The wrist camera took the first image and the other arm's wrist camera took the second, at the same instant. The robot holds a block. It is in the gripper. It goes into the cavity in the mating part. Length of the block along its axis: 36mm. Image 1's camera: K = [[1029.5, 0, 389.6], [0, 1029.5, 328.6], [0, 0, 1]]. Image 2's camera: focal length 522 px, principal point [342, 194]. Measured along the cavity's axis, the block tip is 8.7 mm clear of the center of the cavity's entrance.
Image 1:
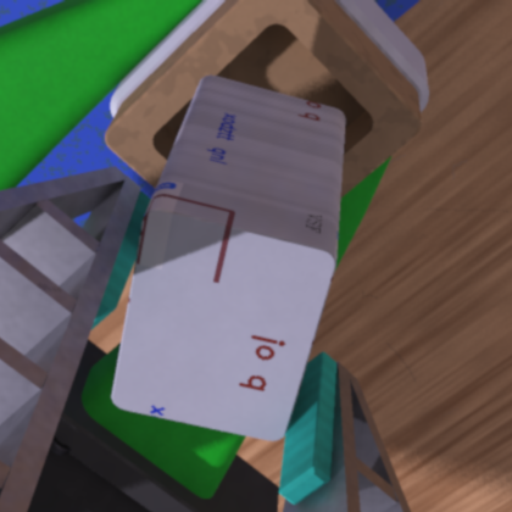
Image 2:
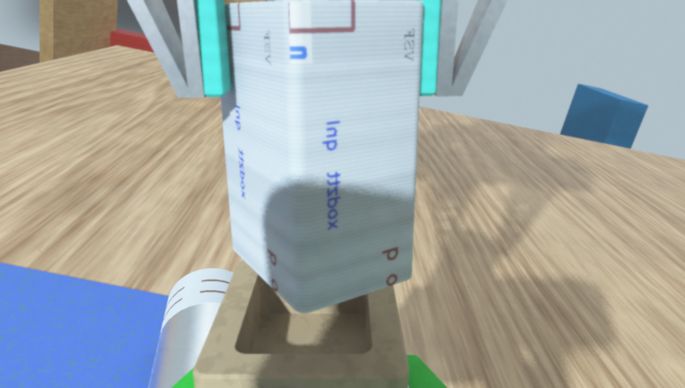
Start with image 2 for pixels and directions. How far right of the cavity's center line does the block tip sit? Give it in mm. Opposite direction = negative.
1.5
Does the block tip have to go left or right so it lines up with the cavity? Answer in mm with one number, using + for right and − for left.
-1.5
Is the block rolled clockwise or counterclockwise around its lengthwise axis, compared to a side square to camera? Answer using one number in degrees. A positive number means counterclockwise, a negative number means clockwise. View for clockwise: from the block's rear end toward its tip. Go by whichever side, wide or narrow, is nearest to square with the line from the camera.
29
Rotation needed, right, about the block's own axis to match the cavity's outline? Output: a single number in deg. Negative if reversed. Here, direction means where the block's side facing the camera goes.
-32
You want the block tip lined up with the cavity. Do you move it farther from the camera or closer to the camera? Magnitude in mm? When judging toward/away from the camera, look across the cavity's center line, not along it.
2.1 mm farther
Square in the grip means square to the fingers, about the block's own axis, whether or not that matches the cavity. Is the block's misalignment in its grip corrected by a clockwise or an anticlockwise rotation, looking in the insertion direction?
Clockwise
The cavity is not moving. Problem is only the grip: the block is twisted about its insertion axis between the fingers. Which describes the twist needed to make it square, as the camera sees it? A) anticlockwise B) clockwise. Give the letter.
B
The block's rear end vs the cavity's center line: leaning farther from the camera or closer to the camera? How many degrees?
0°
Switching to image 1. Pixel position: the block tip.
[255, 178]
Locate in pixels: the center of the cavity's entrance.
[262, 132]
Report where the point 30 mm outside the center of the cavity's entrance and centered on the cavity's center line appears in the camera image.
[238, 240]
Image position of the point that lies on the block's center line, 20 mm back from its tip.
[237, 254]
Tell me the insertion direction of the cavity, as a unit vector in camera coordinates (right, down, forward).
[-0.02, -0.55, 0.84]
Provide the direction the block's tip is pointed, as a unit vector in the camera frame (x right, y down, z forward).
[-0.01, -0.55, 0.84]
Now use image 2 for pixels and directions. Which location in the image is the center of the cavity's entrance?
[308, 305]
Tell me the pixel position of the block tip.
[317, 261]
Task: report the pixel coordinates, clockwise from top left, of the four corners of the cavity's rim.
[259, 269], [365, 269], [373, 354], [231, 354]
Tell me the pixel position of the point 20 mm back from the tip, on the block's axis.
[314, 128]
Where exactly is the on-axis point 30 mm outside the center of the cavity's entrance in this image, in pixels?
[303, 116]
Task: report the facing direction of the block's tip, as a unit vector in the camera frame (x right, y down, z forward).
[0.01, 0.94, 0.33]
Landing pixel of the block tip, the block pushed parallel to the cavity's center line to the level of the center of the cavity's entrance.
[318, 312]
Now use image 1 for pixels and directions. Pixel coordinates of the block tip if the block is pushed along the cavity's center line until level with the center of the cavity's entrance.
[261, 150]
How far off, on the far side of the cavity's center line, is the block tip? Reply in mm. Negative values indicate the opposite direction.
2.6
